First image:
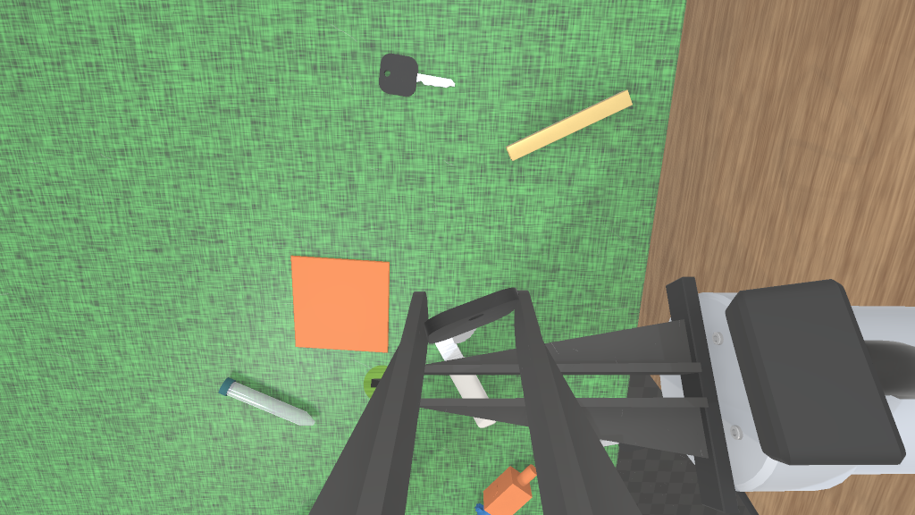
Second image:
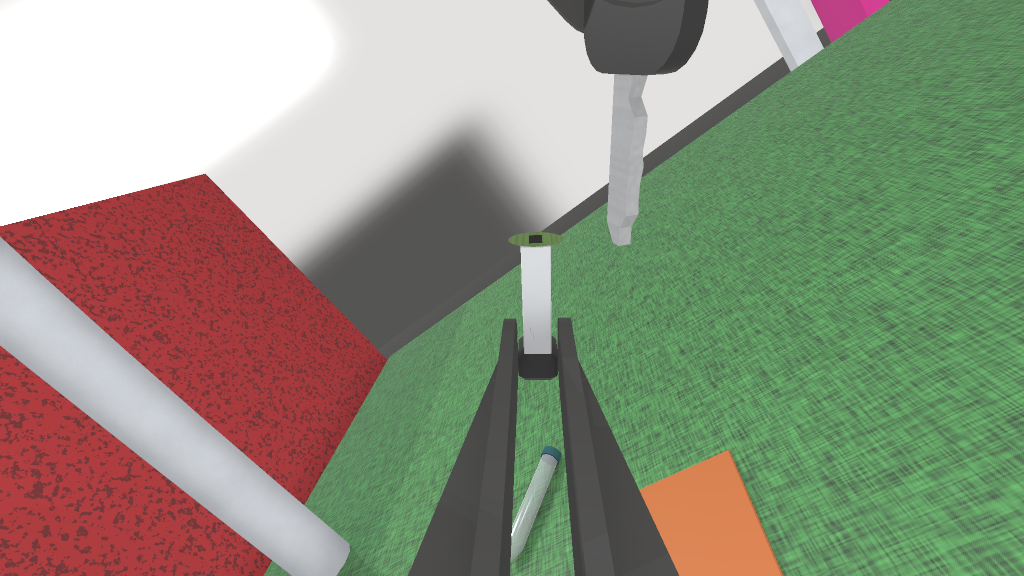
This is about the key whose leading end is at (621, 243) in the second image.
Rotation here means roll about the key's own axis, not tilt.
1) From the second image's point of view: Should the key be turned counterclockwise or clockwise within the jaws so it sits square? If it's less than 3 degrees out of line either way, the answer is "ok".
Clockwise
